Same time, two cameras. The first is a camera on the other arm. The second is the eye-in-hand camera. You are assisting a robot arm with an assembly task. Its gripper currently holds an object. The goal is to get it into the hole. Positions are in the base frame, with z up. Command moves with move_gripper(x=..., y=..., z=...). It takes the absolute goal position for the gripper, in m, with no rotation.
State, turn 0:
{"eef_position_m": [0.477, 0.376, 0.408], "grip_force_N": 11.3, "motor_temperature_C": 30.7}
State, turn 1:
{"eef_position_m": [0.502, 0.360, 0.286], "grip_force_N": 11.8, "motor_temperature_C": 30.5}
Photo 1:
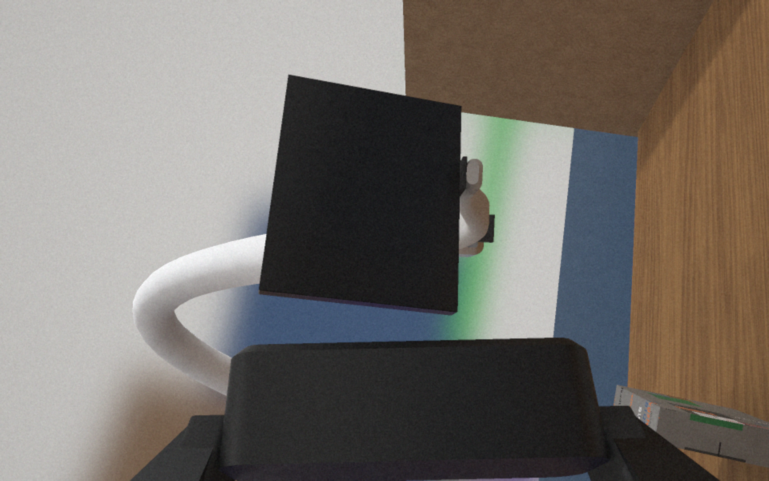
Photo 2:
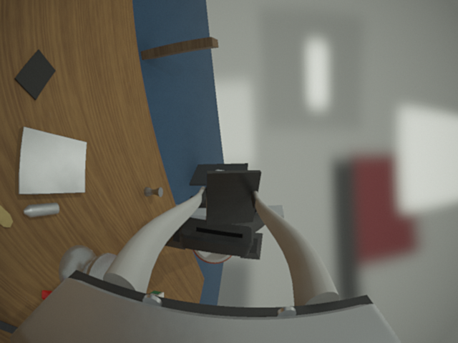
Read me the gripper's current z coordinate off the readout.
0.286 m
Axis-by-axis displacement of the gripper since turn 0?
[0.025, -0.016, -0.122]
